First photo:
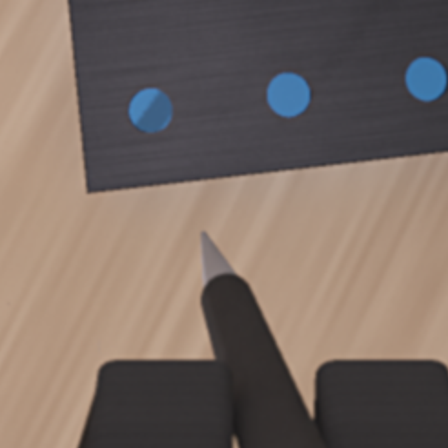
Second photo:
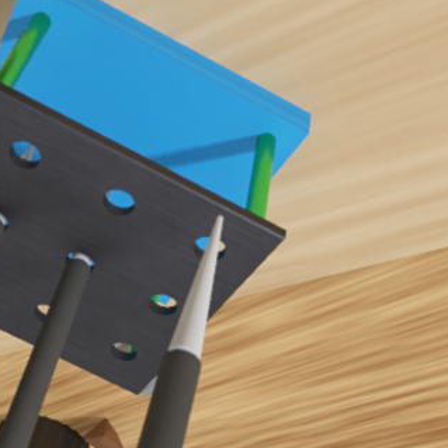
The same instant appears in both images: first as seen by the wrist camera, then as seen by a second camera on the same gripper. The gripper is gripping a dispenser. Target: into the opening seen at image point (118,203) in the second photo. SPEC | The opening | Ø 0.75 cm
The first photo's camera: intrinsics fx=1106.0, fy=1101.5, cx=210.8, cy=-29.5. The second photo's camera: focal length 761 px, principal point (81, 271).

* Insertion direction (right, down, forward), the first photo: [0.00, 0.12, 0.99]

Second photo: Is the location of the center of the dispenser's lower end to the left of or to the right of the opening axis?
Right

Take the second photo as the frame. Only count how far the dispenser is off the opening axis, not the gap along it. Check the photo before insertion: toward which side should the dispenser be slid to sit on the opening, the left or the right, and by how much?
The left, 21.6 mm

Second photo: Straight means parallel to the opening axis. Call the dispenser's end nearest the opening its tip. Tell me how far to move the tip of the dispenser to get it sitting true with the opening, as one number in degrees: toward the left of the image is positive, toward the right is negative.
2°
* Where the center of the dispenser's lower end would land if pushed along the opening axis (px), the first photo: (203, 225)
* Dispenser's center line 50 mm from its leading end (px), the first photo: (233, 319)

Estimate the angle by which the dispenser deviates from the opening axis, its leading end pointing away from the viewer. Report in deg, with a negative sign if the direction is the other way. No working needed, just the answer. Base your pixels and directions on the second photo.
5
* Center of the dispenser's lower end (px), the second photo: (220, 217)
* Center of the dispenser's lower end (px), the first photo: (203, 234)
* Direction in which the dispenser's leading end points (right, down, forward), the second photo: [0.28, -0.61, 0.74]
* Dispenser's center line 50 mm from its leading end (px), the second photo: (171, 402)
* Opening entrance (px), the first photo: (289, 94)
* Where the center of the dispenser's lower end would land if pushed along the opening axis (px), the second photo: (228, 178)

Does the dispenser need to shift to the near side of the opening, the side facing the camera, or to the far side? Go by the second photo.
far
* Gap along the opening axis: 13.1 mm
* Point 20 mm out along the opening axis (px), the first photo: (298, 93)

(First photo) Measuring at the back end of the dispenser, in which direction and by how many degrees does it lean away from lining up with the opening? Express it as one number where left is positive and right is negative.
-4°
